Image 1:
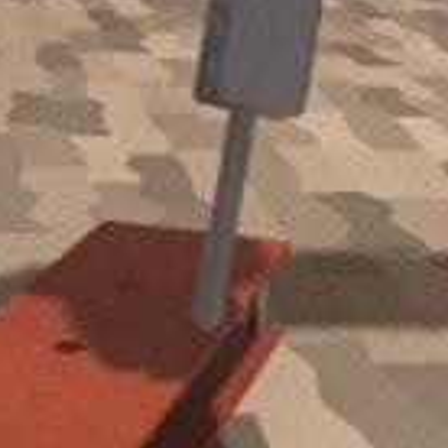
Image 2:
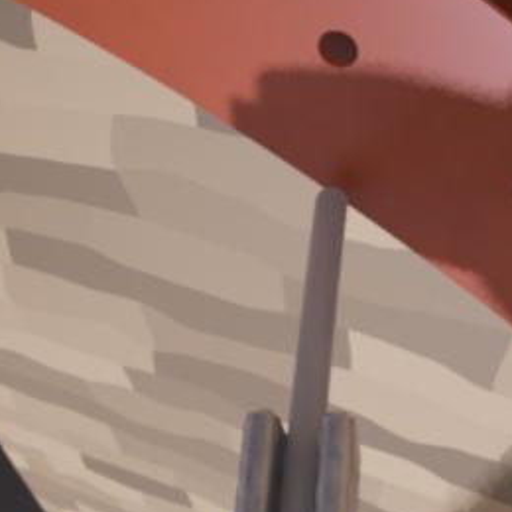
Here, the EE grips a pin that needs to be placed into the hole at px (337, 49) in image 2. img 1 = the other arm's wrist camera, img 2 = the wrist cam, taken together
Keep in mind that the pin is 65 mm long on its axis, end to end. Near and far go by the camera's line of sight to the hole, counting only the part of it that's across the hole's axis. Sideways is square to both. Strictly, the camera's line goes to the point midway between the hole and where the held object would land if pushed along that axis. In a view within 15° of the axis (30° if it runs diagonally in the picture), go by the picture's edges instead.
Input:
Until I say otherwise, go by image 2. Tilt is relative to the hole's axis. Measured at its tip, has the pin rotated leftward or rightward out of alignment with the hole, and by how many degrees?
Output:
Leftward, 21°
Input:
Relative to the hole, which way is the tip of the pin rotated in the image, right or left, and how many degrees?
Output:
Left, 21 degrees
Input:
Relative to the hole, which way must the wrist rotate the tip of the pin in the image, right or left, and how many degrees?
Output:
Right, 21 degrees
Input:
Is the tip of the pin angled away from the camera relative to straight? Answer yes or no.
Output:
no
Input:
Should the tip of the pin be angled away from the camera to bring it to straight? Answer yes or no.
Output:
yes
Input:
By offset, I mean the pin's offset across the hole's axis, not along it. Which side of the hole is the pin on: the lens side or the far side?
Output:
the far side
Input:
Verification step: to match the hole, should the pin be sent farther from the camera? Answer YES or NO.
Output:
NO
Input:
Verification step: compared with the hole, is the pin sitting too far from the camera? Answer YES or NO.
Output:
YES
